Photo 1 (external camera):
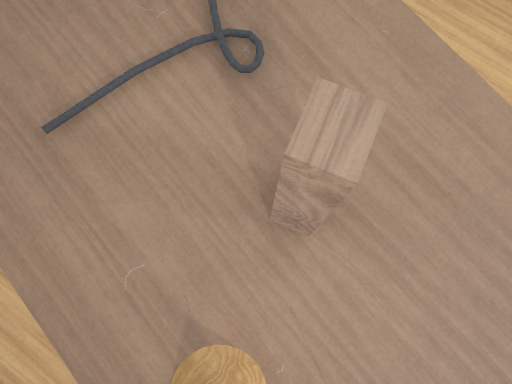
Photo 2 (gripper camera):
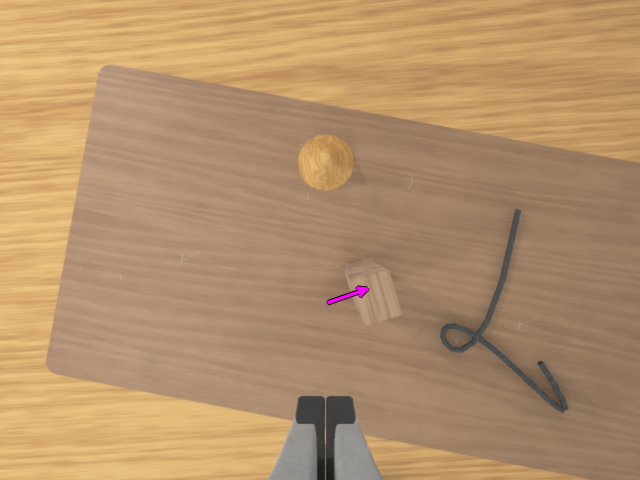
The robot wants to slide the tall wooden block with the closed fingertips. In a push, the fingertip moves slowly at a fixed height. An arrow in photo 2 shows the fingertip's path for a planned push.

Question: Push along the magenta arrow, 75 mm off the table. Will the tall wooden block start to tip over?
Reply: Yes
